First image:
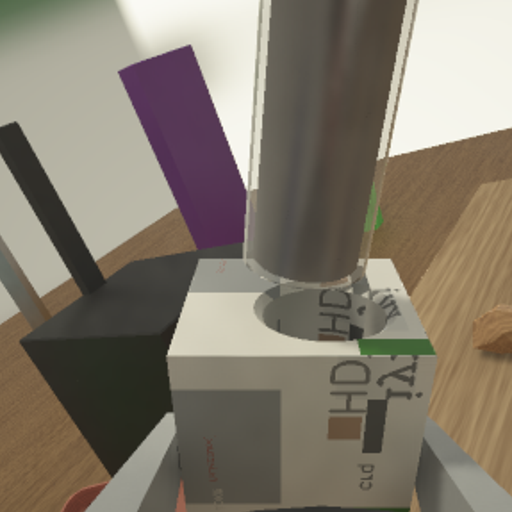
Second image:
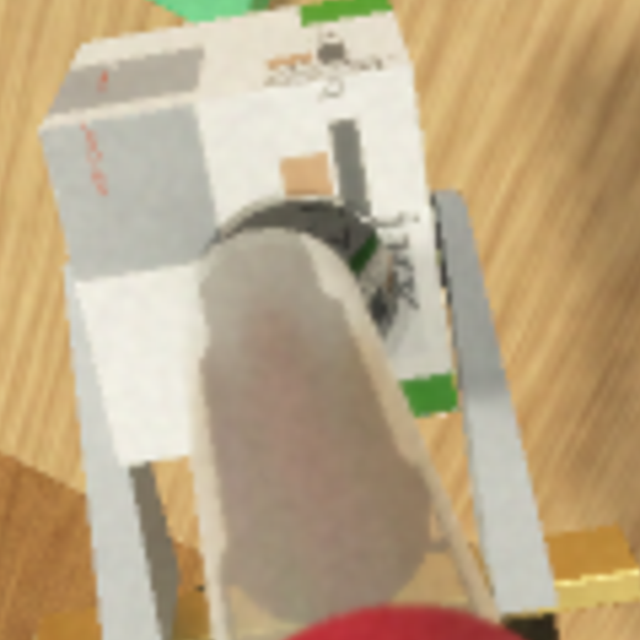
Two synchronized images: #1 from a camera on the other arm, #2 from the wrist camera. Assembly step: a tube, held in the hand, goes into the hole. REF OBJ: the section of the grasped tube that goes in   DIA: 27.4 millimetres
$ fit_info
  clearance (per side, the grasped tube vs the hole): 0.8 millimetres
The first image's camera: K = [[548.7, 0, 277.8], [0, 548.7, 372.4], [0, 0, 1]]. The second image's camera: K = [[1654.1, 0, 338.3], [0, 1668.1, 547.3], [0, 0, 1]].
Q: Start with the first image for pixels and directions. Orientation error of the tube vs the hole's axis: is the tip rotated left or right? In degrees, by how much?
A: 6° left
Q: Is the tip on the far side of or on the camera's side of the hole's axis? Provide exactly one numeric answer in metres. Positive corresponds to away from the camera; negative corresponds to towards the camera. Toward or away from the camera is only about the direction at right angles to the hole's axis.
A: 0.0009
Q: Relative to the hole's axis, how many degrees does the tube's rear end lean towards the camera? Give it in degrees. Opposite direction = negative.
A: 1
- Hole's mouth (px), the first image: (324, 307)
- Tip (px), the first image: (303, 265)
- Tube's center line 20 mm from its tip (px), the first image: (315, 174)
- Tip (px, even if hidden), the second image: (268, 319)
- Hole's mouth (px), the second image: (303, 299)
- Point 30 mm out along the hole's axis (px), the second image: (307, 375)
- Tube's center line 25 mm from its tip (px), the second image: (286, 386)
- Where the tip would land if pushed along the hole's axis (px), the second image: (268, 297)
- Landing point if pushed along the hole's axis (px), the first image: (302, 304)
